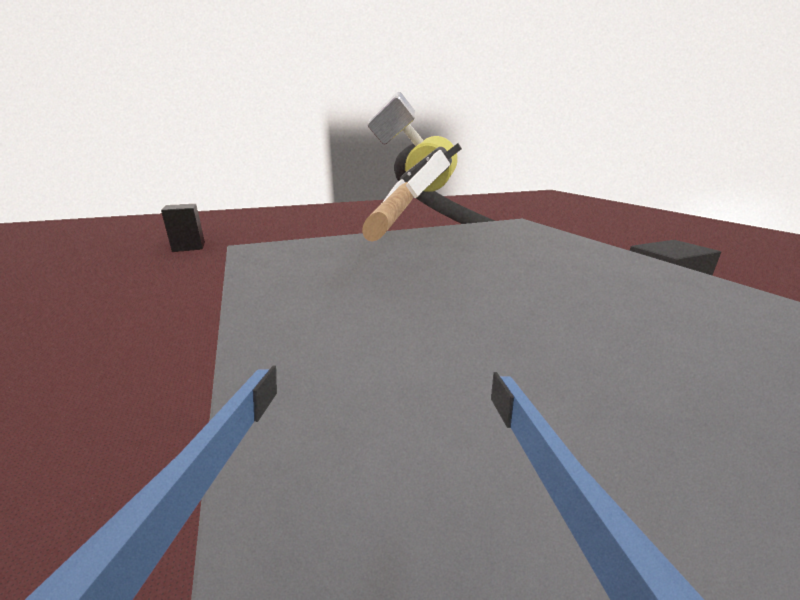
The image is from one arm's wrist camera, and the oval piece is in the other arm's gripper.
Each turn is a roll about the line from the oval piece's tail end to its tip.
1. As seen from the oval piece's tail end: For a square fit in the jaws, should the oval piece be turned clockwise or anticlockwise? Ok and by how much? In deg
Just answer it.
Anticlockwise, 16°
